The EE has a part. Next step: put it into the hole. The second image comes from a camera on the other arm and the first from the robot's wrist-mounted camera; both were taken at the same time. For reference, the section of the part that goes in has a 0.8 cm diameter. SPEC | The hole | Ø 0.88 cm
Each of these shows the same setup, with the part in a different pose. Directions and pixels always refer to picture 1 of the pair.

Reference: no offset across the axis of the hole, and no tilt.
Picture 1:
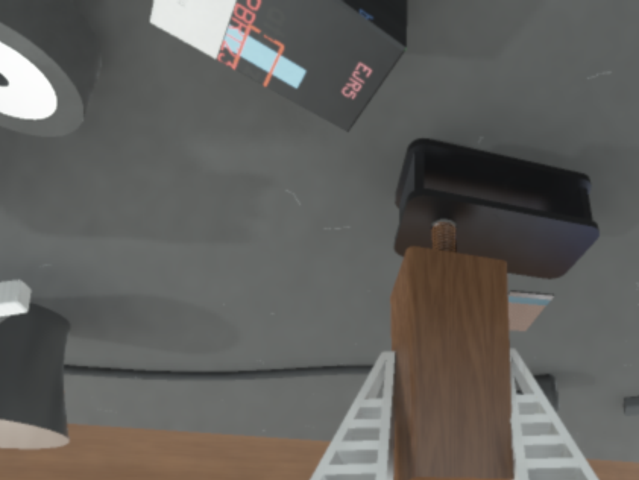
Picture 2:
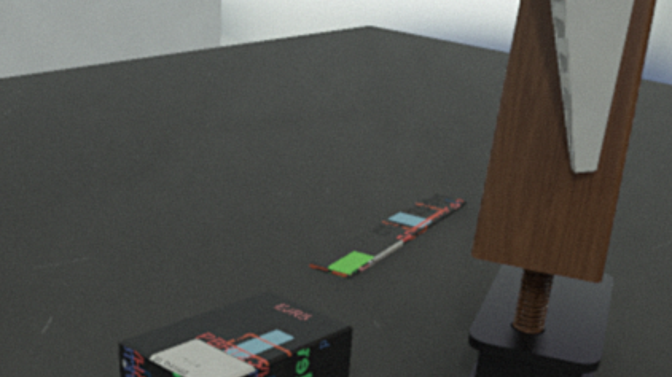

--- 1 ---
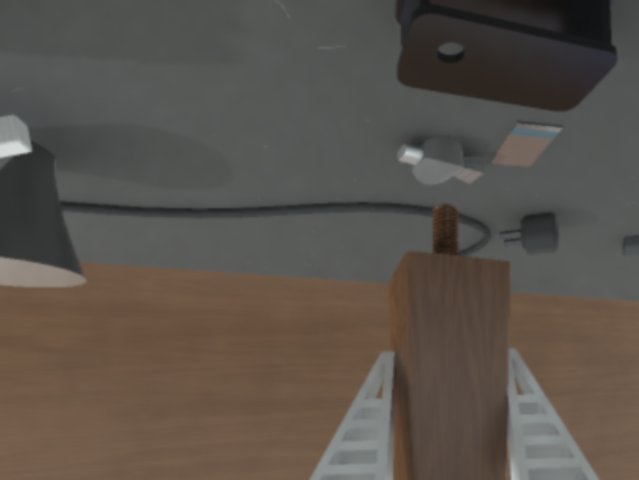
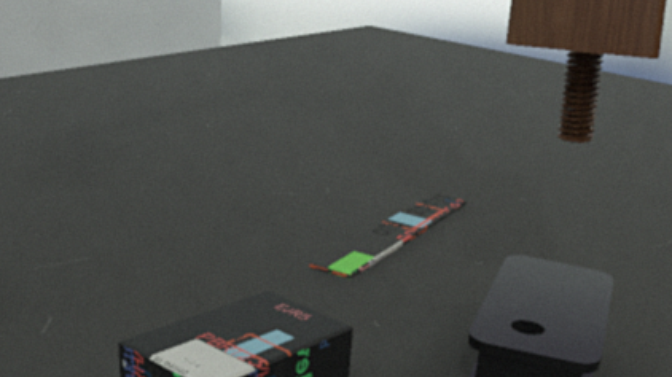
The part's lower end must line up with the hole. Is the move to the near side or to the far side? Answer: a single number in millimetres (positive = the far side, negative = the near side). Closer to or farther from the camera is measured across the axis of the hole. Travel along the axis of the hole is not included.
-2
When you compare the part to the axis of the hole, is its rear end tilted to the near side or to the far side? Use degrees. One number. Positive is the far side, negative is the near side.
-5
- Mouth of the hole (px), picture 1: (451, 53)

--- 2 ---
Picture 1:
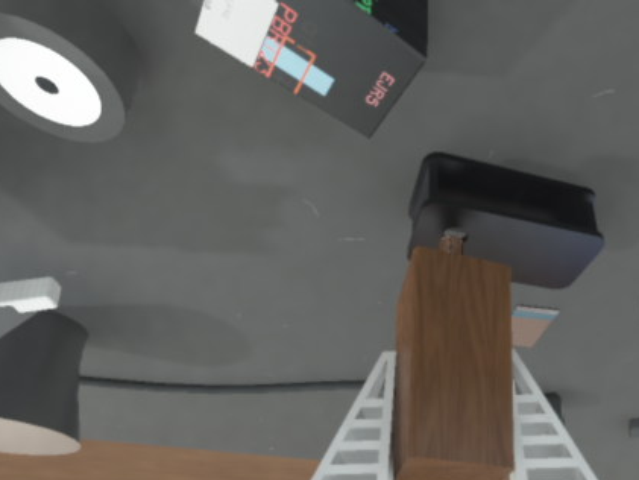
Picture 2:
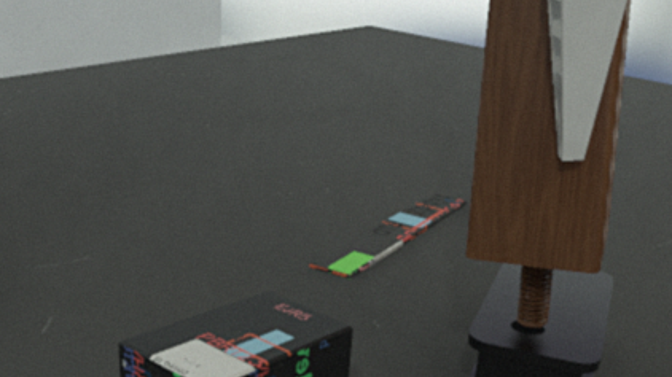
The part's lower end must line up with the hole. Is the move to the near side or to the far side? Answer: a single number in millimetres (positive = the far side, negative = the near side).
0
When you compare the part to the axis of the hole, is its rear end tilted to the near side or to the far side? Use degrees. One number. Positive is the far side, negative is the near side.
-5
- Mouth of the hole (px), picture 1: (455, 236)

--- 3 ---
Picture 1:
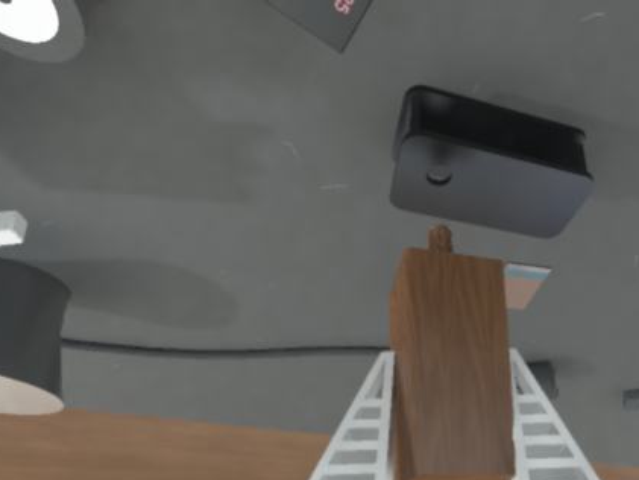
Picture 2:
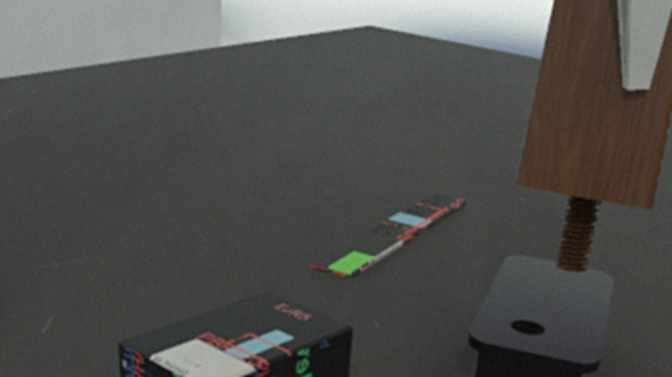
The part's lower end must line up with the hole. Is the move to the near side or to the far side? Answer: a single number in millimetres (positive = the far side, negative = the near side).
-8
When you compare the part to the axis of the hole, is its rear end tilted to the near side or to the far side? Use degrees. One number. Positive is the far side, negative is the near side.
0
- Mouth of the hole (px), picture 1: (438, 175)

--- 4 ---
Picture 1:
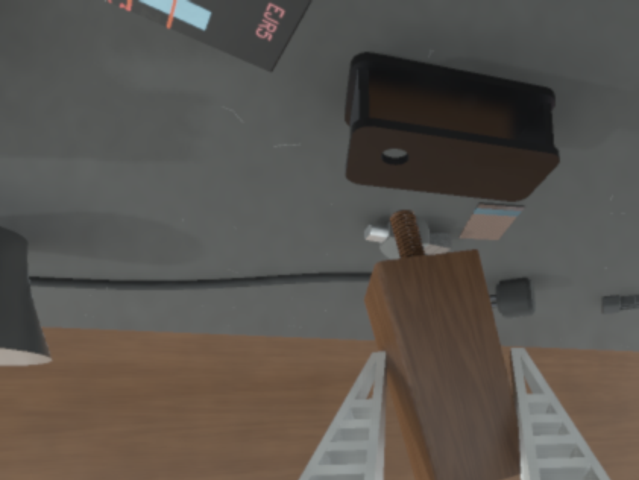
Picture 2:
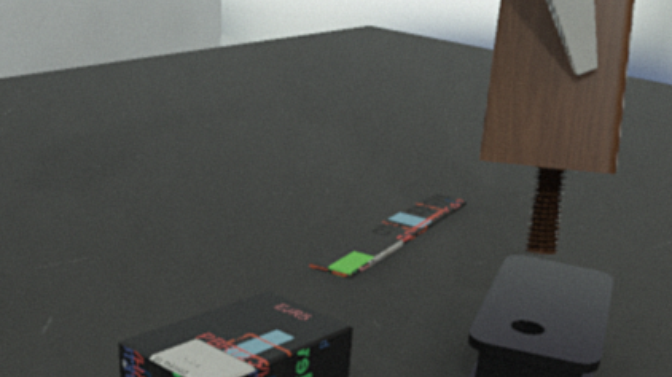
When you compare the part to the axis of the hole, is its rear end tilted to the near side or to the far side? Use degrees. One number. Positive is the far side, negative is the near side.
-3
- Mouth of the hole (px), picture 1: (395, 157)

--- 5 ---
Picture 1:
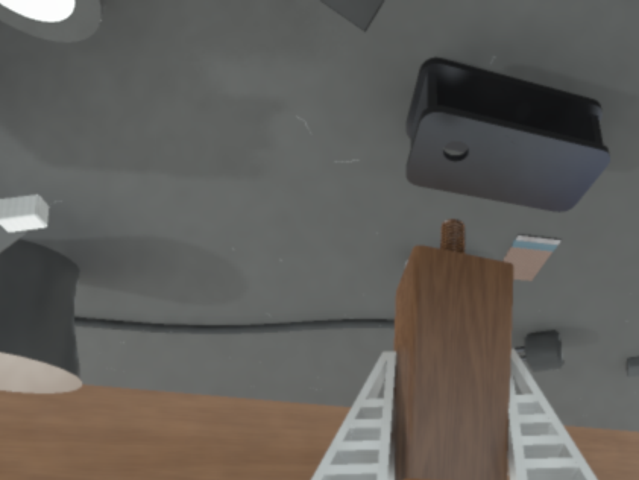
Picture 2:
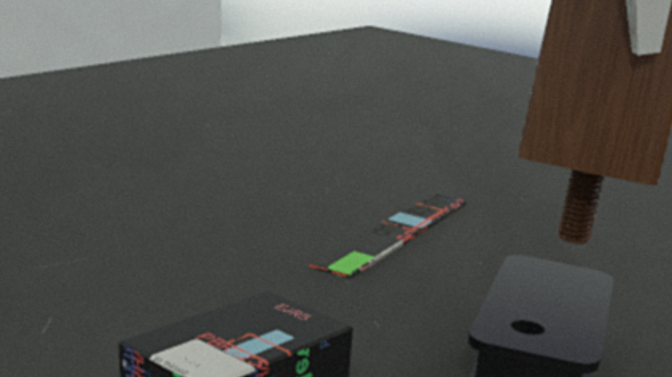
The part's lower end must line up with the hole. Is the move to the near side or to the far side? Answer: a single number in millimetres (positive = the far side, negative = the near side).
-6
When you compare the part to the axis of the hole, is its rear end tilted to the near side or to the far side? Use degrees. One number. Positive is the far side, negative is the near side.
0
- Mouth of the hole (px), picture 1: (456, 151)
